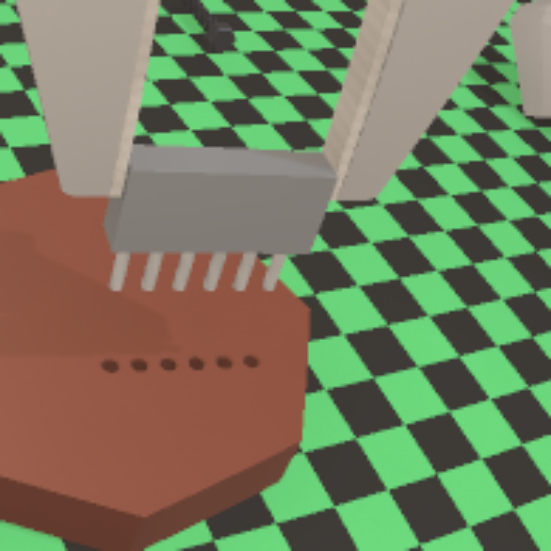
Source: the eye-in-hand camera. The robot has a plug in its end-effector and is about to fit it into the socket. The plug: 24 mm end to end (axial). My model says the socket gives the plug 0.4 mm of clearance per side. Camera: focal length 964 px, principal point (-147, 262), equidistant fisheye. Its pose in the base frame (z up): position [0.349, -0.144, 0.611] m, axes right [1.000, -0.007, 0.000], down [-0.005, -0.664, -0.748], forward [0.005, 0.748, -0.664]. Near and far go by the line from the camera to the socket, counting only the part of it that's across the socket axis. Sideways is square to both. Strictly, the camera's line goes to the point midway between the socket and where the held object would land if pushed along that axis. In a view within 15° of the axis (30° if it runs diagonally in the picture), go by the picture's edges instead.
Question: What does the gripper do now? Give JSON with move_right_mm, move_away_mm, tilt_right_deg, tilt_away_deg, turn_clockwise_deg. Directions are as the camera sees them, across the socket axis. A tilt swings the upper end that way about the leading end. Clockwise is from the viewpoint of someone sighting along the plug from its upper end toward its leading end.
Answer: {"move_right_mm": 2.2, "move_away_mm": 1.6, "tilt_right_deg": 0, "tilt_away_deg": 0, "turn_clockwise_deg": 0}
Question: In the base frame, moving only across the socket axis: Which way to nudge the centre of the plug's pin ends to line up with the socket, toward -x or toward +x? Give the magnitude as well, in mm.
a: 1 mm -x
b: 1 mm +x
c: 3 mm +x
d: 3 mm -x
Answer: c
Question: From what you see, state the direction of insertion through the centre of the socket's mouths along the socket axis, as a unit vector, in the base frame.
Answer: [0.00, 0.00, -1.00]
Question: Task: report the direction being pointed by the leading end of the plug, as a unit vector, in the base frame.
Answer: [-0.01, 0.00, -1.00]
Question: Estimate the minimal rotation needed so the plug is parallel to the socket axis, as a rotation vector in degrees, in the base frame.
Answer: [0, 0, 0]
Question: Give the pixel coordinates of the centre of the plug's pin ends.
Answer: (194, 286)
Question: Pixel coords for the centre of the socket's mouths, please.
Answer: (182, 363)
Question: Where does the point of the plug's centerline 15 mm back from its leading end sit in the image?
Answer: (218, 209)
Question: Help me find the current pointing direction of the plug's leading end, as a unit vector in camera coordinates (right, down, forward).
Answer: [-0.01, 0.75, 0.66]
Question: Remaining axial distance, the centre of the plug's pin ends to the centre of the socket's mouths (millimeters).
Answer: 18 mm
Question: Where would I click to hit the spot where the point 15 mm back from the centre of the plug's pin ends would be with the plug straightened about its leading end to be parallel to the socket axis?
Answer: (217, 209)
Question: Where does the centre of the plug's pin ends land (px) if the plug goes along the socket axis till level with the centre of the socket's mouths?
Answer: (168, 365)
